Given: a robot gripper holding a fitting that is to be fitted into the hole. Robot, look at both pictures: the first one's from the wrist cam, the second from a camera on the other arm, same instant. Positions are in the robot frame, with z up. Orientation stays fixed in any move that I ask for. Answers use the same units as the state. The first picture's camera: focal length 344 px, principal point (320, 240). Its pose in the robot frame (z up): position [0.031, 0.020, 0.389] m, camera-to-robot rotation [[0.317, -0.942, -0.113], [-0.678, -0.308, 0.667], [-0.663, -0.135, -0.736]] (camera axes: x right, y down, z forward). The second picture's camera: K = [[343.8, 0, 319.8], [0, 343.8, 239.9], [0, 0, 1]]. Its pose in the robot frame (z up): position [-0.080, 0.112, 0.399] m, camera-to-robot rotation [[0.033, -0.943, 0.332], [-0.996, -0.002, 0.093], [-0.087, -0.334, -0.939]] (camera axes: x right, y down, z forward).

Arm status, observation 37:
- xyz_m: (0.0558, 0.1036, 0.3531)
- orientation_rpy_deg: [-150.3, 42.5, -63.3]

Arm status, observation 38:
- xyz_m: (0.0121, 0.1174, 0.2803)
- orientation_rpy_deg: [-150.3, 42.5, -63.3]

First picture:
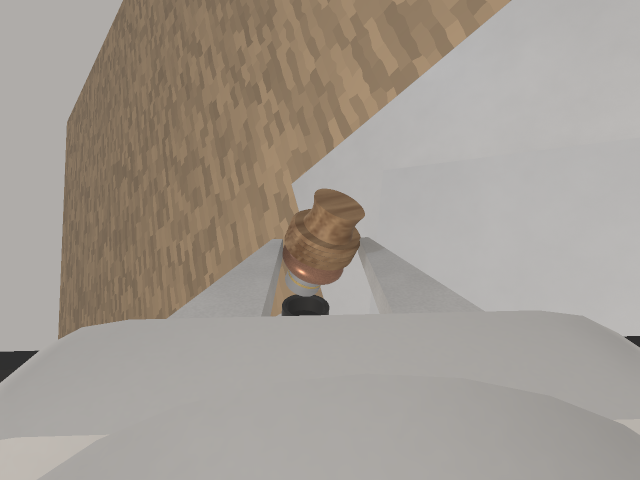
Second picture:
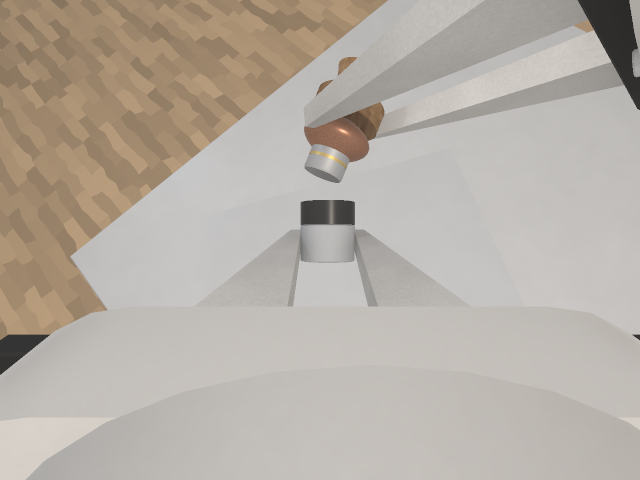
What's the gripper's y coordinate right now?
0.1174 m

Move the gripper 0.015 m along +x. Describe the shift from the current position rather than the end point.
(0.0150, 0.0000, 0.0000)

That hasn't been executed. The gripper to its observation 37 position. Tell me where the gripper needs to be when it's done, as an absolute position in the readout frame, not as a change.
(0.0558, 0.1036, 0.3531)
